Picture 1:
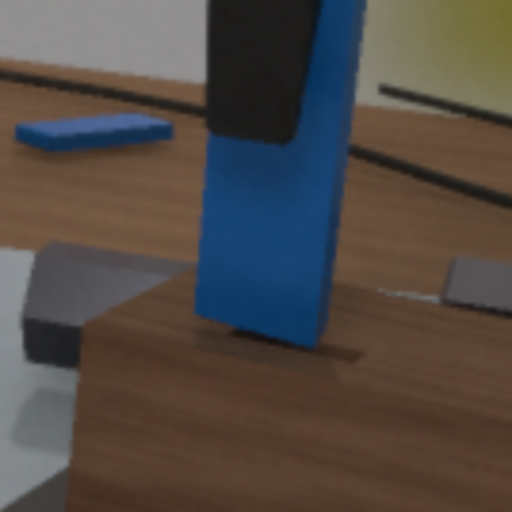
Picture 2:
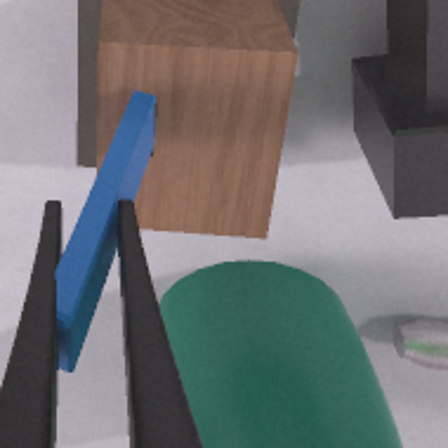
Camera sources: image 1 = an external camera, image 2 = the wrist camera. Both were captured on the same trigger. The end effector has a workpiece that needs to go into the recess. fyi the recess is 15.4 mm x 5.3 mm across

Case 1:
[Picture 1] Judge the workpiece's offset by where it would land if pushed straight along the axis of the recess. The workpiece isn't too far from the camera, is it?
Yes, it is.

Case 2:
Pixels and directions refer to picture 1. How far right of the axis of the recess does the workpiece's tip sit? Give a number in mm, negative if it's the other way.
-4.4

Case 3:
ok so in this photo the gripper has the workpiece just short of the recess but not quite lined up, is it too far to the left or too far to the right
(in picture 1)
too far to the left

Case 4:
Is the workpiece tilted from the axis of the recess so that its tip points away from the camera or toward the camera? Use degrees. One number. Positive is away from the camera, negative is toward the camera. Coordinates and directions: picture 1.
17

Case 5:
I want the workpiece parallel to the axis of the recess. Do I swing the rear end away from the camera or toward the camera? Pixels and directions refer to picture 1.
away

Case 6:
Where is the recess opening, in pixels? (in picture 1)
[295, 343]

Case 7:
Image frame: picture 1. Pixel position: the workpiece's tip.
[259, 325]

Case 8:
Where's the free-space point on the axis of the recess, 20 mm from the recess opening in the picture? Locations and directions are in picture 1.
[317, 176]

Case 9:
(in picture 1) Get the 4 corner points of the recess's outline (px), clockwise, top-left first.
[225, 334], [241, 324], [367, 352], [353, 363]

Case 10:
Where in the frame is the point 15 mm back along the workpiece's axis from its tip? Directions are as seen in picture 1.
[270, 215]

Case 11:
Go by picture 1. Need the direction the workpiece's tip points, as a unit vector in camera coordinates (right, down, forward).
[-0.01, 0.86, 0.50]

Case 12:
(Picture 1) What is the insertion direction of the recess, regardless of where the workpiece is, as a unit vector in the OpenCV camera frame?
[-0.08, 0.97, 0.23]

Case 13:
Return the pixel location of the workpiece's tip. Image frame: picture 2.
[145, 116]

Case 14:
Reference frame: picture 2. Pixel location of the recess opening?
[143, 129]

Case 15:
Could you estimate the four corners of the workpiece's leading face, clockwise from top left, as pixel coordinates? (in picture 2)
[138, 91], [152, 94], [151, 140], [137, 136]

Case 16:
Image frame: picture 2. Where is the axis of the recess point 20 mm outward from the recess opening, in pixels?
[144, 206]

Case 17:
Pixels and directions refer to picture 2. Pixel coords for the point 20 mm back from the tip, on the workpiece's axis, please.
[115, 193]

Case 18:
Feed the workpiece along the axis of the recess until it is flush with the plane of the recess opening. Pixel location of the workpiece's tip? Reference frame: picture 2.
[145, 112]

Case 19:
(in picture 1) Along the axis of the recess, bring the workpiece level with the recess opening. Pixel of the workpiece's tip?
[258, 334]

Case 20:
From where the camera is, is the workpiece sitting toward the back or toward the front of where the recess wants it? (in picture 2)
front

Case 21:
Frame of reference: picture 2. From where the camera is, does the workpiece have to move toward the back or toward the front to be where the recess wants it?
back
